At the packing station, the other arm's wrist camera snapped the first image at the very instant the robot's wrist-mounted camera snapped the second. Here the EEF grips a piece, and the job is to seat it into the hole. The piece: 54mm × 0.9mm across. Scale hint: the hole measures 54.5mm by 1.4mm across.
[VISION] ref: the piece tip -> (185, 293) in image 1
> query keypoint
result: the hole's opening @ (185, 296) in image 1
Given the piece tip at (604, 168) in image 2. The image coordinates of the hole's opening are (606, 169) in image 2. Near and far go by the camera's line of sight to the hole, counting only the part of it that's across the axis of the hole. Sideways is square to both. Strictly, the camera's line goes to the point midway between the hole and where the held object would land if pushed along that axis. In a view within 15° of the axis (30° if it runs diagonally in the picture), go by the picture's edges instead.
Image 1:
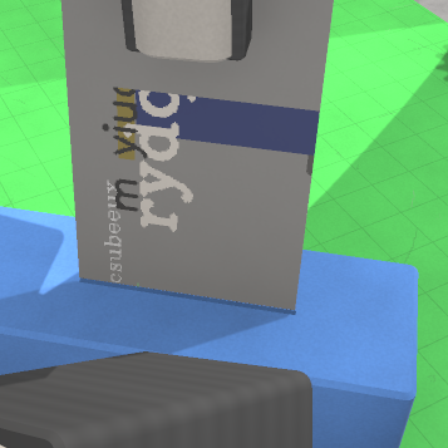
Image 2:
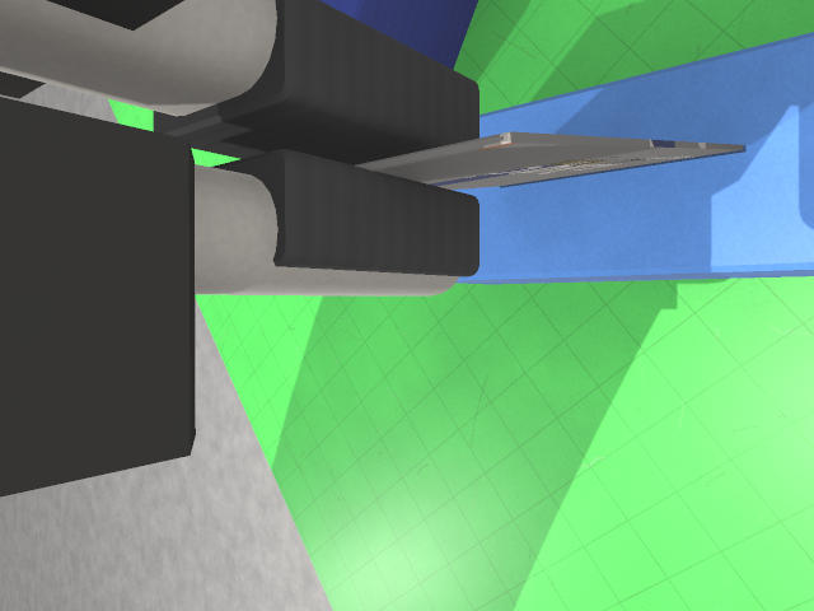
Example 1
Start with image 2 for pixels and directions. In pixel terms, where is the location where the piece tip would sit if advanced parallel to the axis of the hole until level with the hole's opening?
(606, 169)
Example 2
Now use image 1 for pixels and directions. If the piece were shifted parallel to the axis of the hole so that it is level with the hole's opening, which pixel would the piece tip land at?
(185, 296)
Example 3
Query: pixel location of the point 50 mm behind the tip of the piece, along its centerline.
(190, 104)
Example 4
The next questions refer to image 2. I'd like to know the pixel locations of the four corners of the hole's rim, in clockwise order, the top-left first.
(503, 182), (740, 145), (740, 152), (503, 187)
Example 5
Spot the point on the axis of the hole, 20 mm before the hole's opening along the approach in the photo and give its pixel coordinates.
(564, 152)
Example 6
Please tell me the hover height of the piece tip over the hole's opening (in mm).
1.1 mm
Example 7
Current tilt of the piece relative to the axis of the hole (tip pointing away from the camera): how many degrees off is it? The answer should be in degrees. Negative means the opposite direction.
5
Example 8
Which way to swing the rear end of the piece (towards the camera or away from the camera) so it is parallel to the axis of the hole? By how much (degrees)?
Away, 5°
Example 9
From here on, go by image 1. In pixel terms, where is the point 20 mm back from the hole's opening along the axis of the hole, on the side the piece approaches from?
(184, 237)
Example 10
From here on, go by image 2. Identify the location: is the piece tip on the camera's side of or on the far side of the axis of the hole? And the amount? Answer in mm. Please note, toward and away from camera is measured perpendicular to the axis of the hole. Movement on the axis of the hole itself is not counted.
0.0 mm
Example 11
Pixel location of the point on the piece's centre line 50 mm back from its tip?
(477, 173)
